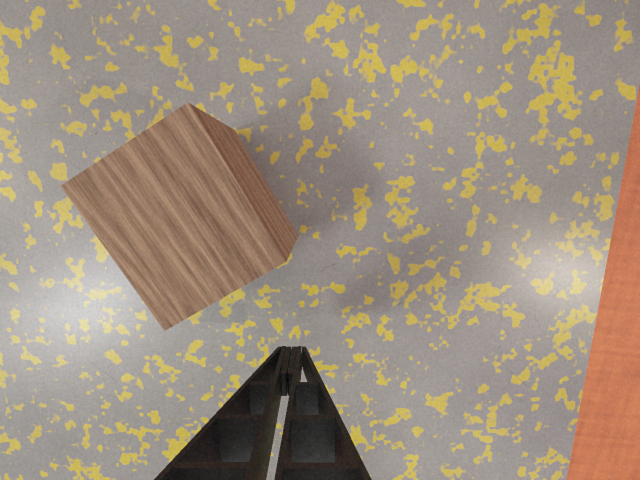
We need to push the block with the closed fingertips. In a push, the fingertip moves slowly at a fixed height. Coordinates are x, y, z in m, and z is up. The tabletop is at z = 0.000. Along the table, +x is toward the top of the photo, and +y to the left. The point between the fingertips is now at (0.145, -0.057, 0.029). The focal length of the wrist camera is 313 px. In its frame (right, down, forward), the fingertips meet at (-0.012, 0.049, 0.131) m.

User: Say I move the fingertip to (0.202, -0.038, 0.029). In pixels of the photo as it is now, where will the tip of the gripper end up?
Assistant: (240, 222)

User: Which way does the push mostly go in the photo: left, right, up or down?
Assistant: up

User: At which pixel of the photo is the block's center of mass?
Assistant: (204, 216)

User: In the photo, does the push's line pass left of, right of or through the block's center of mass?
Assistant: Right of it

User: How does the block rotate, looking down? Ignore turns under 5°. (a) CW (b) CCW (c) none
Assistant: b
